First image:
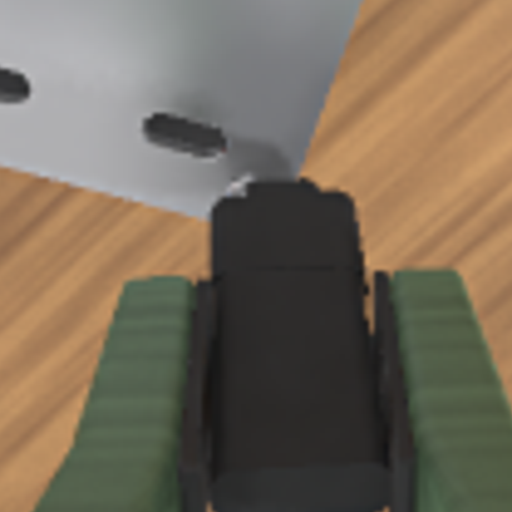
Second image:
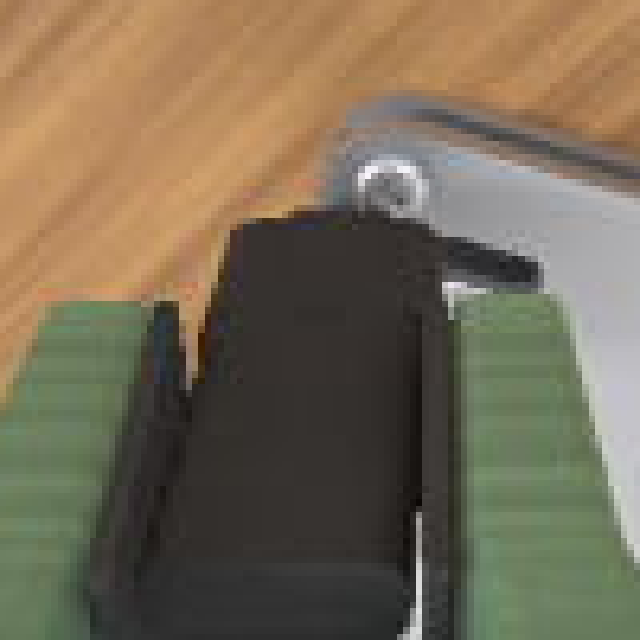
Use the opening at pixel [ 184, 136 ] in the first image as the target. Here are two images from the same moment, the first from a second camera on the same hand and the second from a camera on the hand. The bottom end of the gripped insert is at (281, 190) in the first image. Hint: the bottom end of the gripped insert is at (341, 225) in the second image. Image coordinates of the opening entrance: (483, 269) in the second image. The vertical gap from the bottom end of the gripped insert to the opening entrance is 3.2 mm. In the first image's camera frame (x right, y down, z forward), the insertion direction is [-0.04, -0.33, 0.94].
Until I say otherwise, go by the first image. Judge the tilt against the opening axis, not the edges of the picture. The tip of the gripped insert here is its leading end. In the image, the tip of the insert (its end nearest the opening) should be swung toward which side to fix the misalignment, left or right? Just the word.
right
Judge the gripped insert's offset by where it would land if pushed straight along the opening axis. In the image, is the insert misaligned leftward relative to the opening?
No
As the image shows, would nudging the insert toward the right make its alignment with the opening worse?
Yes
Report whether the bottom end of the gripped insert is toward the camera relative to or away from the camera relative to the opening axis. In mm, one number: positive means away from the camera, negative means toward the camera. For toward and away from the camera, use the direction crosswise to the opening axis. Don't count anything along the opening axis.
+6
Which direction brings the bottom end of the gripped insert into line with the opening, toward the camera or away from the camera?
toward
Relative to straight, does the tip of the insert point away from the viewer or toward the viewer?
toward
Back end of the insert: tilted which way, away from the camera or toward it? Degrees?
Away from the camera, 3°
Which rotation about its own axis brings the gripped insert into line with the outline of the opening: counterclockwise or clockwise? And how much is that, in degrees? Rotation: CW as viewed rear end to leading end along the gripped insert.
19 deg clockwise
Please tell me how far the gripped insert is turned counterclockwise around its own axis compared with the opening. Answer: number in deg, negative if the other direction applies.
+19
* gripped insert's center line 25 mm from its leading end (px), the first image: (290, 313)
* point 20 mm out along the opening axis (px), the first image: (174, 216)
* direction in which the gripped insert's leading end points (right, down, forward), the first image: [-0.06, -0.38, 0.92]
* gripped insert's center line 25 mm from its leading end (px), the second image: (313, 376)
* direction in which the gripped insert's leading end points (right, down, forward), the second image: [0.03, -0.53, 0.85]
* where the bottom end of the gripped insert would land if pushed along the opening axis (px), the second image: (343, 207)
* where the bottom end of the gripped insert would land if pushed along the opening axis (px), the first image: (281, 178)
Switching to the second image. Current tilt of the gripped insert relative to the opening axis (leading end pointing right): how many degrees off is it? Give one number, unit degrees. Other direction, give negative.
+1
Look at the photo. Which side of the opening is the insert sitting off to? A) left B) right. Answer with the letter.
A
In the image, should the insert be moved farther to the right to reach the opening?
Yes
